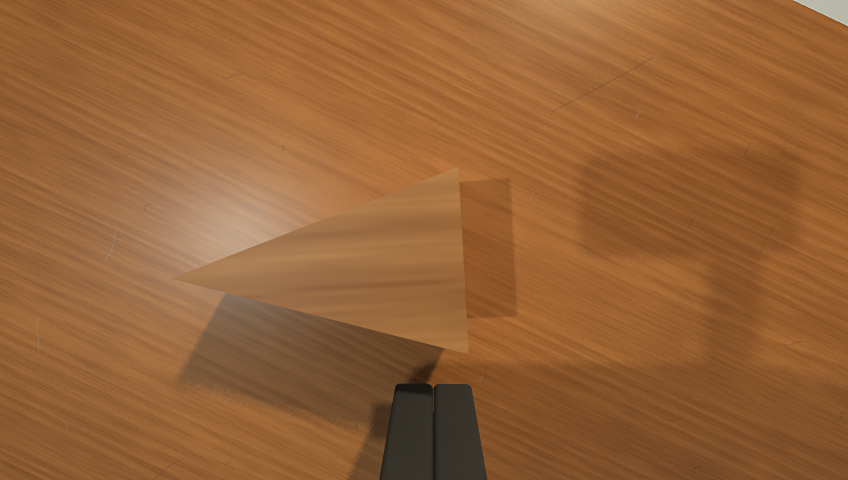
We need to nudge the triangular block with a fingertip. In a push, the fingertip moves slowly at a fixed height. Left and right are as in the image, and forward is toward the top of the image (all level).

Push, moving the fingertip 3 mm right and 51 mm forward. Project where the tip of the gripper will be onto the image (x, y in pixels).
[442, 244]

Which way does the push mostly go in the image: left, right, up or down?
up

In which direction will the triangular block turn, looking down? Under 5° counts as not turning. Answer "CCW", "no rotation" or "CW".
CCW

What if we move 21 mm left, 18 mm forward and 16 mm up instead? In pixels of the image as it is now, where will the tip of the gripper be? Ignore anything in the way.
[354, 368]
